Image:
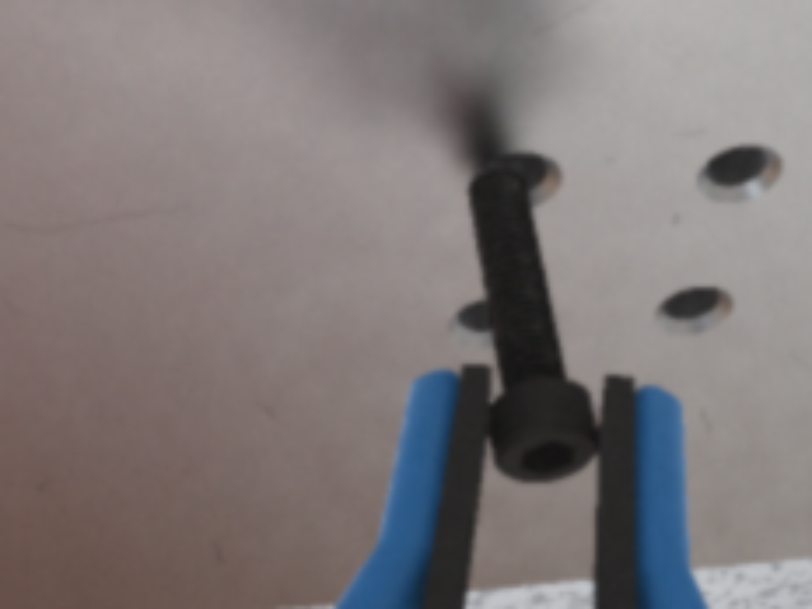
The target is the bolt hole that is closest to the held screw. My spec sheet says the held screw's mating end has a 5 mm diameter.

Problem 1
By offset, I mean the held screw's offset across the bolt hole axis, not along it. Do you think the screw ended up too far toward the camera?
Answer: Yes
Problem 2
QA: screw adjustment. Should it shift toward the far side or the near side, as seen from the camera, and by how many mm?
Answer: Far side, 2.0 mm
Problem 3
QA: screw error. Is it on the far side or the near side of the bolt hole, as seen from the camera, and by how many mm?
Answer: Near side, 2.0 mm
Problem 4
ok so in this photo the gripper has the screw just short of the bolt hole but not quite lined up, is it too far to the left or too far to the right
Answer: too far to the left
